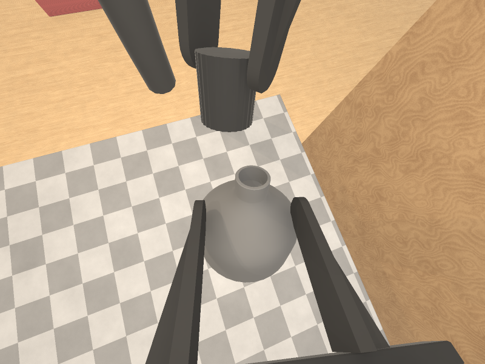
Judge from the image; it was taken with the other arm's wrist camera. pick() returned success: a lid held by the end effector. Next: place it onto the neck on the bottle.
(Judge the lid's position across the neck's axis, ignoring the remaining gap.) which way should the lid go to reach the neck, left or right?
right
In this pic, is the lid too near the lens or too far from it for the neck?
Too far
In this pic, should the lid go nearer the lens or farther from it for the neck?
Nearer
